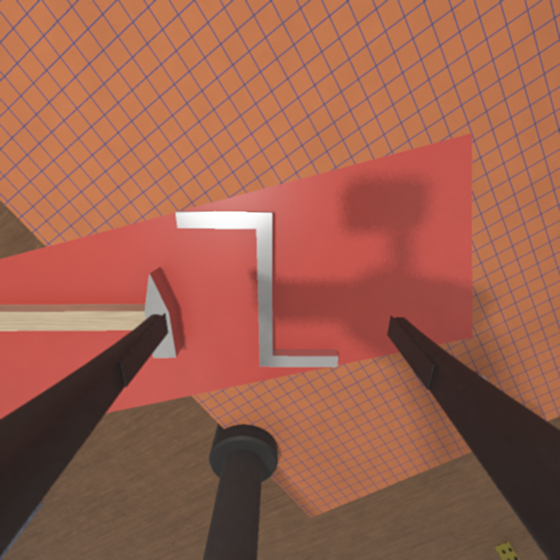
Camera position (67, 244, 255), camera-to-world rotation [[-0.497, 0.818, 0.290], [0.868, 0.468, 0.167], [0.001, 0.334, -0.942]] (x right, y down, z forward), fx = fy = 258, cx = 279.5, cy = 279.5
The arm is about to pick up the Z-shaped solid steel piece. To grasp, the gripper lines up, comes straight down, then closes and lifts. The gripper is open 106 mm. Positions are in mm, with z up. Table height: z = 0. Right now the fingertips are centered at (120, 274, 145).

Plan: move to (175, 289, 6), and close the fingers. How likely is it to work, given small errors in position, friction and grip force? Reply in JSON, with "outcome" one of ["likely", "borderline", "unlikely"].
{"outcome": "likely"}

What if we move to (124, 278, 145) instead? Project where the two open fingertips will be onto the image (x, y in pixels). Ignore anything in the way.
(172, 331) and (390, 334)

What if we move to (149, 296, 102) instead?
(208, 337) and (363, 339)

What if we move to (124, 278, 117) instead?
(191, 307) and (371, 309)

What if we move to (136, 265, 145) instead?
(137, 340) and (353, 342)

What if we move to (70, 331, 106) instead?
(314, 269) and (489, 271)

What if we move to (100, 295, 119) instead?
(234, 290) and (421, 292)

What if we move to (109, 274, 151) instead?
(170, 310) and (409, 313)

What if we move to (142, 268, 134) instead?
(151, 339) and (347, 341)
